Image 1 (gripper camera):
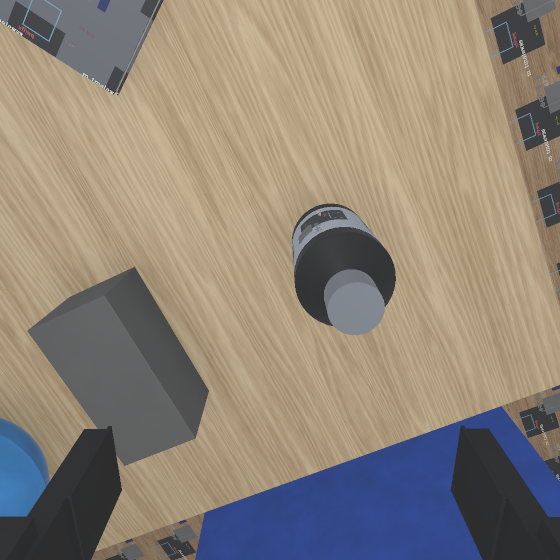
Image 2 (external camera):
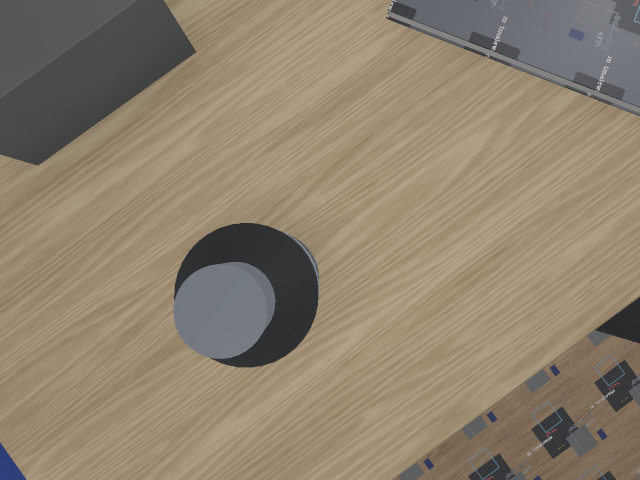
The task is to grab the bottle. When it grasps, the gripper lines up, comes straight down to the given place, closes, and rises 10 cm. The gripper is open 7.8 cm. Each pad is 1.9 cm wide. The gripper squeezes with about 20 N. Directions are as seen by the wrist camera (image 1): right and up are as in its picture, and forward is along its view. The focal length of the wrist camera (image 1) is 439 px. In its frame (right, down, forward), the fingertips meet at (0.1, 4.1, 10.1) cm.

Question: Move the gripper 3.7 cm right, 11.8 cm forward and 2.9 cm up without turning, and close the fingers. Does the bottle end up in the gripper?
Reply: Yes.

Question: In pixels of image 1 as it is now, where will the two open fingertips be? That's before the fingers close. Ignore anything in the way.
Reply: (278, 303) and (434, 303)

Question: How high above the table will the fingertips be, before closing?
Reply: 12.9 cm

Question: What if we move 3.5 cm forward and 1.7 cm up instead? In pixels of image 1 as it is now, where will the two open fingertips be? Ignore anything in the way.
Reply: (158, 358) and (410, 357)

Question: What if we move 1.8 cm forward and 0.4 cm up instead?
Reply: (141, 418) and (428, 417)
